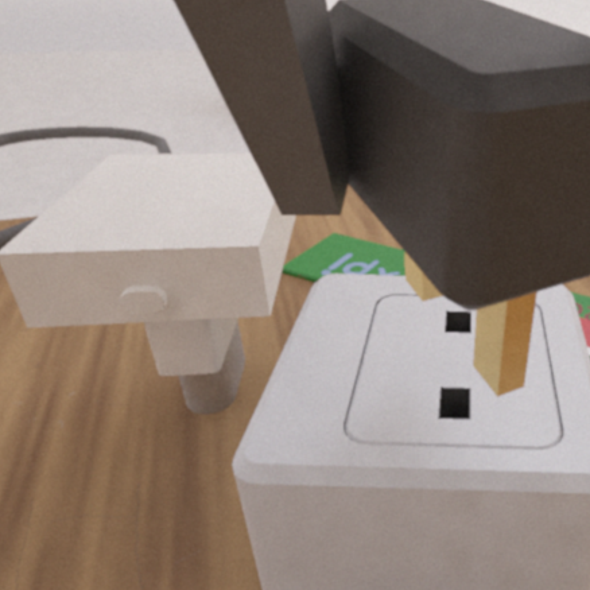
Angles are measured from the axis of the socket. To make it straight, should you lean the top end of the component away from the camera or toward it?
away
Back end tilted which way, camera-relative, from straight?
Toward the camera.
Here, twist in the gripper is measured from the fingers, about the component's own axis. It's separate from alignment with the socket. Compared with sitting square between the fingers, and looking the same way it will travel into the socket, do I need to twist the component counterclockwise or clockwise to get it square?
clockwise
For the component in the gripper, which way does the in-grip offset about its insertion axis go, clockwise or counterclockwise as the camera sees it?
counterclockwise
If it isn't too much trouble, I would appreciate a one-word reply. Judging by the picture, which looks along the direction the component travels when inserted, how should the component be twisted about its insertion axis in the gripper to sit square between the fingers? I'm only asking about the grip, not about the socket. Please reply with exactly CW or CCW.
CW
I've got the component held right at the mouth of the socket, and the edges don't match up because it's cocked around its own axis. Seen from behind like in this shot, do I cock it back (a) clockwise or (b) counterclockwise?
a
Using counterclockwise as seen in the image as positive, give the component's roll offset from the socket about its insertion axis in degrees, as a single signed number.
29
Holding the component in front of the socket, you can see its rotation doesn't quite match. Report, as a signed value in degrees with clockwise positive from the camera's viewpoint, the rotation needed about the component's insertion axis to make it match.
+29 degrees
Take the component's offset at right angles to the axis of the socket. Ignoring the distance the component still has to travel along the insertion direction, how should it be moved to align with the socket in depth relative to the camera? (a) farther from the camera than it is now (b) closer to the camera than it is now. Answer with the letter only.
a
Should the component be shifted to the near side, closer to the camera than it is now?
No
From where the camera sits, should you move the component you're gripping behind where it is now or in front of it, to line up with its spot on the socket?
Behind
